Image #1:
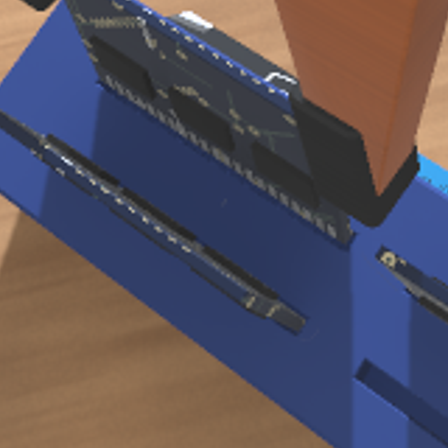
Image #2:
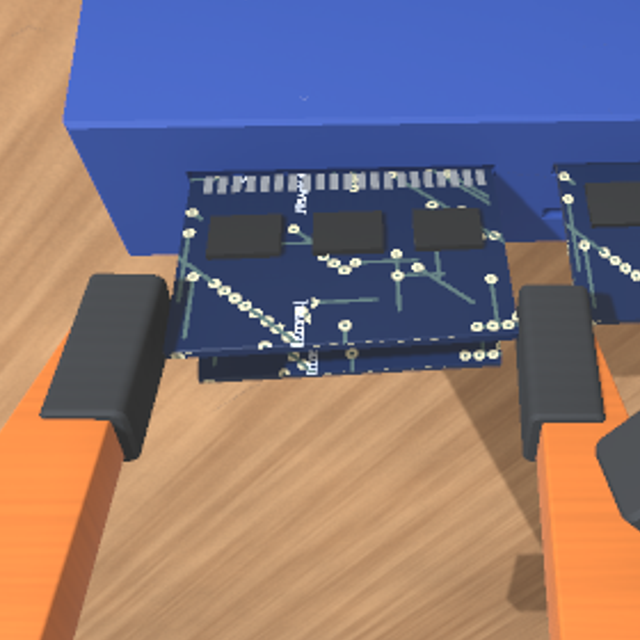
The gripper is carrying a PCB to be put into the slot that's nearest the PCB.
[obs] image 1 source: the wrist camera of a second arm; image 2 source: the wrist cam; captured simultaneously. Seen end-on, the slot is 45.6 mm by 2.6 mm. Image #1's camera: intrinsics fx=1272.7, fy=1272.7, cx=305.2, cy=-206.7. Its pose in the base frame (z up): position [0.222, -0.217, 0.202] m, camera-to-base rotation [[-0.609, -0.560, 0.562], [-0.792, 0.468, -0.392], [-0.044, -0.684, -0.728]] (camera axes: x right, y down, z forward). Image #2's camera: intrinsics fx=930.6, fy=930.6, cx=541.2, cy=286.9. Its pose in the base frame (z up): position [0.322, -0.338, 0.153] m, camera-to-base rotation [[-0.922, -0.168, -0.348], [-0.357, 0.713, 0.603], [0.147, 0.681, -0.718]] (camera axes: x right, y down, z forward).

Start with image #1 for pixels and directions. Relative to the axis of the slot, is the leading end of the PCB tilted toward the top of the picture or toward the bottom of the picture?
Down
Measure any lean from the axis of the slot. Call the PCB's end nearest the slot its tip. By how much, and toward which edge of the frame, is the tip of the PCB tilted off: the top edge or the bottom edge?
10.9° toward the bottom edge
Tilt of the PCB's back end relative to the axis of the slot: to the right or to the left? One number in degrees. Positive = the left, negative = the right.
-7.6
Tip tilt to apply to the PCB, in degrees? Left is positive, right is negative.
-7.6°
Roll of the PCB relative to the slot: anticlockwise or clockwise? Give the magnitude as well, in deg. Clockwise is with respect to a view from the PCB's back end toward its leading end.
0.0°
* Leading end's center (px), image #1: [219, 154]
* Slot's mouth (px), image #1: [220, 155]
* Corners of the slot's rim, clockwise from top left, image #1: [107, 68], [357, 234], [346, 252], [96, 83]
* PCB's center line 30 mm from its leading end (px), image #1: [187, 53]
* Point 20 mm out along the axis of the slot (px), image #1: [177, 120]
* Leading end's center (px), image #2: [345, 175]
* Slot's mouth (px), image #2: [346, 174]
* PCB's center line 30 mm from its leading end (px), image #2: [347, 325]
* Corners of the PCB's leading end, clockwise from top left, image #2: [193, 175], [489, 168], [489, 176], [195, 184]
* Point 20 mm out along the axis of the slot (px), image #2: [348, 288]
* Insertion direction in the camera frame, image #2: [-0.12, -0.87, 0.48]
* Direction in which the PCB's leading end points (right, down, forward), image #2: [-0.15, -0.73, 0.67]
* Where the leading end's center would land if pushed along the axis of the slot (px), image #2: [345, 173]
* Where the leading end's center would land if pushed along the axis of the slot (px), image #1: [220, 154]
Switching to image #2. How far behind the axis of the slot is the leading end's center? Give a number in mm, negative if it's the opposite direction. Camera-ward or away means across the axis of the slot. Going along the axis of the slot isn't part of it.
-0.1
